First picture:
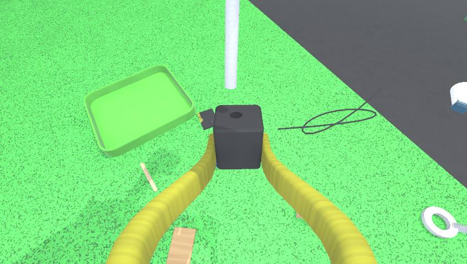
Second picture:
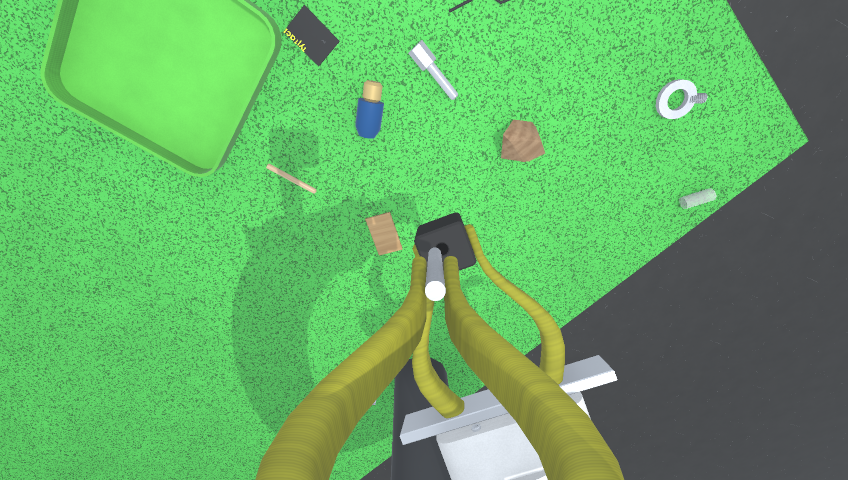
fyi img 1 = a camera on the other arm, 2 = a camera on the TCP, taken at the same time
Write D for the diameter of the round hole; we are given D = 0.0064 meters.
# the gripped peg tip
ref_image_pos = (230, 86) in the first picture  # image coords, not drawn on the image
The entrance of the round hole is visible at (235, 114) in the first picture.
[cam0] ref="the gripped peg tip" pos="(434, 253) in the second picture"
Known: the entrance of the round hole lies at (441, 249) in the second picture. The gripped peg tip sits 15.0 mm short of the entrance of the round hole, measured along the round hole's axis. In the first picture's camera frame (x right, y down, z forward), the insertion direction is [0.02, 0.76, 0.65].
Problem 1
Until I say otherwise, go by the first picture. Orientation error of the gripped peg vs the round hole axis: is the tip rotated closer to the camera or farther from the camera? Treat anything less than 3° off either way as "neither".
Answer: Closer

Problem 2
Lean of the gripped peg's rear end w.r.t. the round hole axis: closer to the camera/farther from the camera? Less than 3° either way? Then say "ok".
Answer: Farther

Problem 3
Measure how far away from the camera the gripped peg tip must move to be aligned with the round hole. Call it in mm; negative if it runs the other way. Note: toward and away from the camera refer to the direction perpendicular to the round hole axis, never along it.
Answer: -3.0

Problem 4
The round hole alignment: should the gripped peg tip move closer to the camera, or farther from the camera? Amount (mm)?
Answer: Closer, 3.0 mm

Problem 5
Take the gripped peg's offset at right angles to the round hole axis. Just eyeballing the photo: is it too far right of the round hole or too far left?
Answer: It's too far left.

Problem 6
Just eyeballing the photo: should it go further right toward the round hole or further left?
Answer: It should go further right.
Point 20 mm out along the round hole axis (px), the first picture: (235, 80)
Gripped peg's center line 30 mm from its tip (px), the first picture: (232, 20)
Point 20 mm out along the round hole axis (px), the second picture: (442, 260)
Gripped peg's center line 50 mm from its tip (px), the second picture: (435, 277)
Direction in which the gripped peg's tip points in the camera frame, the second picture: [0.03, -0.12, 0.99]
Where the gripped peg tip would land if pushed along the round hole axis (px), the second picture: (435, 245)
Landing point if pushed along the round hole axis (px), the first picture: (231, 111)

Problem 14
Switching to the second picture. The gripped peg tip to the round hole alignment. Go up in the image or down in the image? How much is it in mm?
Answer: Down, 1.8 mm
